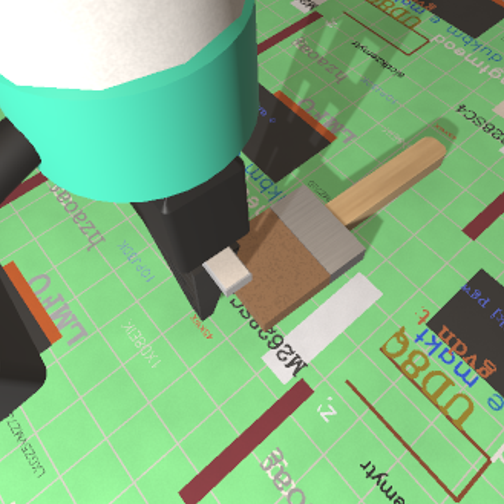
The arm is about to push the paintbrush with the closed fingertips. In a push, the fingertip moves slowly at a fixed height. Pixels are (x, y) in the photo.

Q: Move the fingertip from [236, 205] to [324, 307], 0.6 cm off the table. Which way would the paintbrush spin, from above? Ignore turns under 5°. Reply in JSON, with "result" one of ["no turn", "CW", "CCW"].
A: {"result": "CCW"}
